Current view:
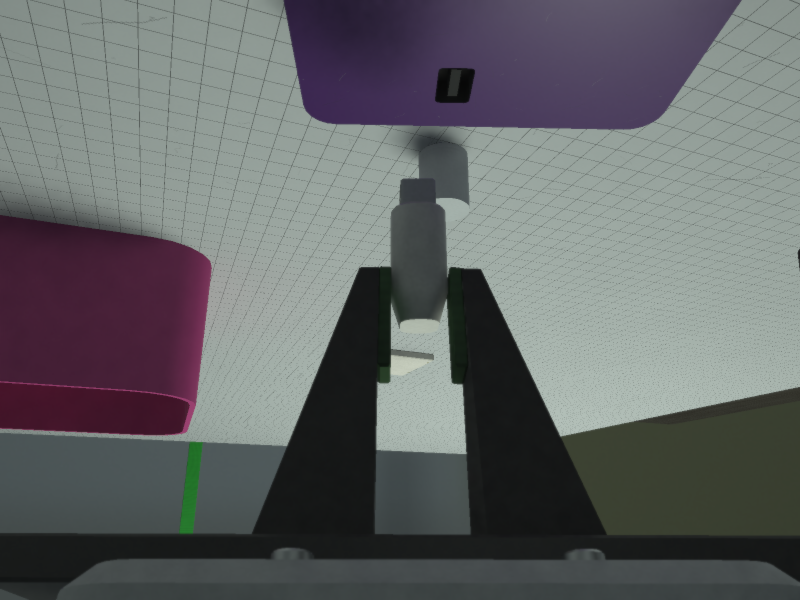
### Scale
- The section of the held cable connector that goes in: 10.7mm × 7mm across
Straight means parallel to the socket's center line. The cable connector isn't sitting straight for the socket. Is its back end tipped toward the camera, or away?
Away

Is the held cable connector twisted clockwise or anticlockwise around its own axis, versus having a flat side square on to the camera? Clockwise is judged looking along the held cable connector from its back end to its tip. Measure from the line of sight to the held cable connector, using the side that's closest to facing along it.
Clockwise

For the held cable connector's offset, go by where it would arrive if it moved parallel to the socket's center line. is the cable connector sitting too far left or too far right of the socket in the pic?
too far left

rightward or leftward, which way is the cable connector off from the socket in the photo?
leftward

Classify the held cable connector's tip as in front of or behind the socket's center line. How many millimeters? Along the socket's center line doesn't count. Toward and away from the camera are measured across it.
Behind, 1.6 mm

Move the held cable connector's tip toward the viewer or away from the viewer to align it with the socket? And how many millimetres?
Toward, 1.6 mm

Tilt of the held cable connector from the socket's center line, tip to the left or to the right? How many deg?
Left, 1°
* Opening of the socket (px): [454, 86]
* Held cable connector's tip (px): [416, 190]
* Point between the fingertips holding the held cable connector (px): [419, 276]
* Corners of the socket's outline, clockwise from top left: [438, 67], [475, 68], [468, 103], [434, 102]
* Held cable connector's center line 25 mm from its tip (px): [418, 305]
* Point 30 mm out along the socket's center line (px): [458, 208]
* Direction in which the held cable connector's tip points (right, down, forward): [-0.01, -0.95, 0.30]
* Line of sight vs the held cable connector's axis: 62°
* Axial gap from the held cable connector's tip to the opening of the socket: 24.7 mm
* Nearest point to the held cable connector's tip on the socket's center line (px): [457, 185]
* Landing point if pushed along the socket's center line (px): [416, 92]
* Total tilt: 2°
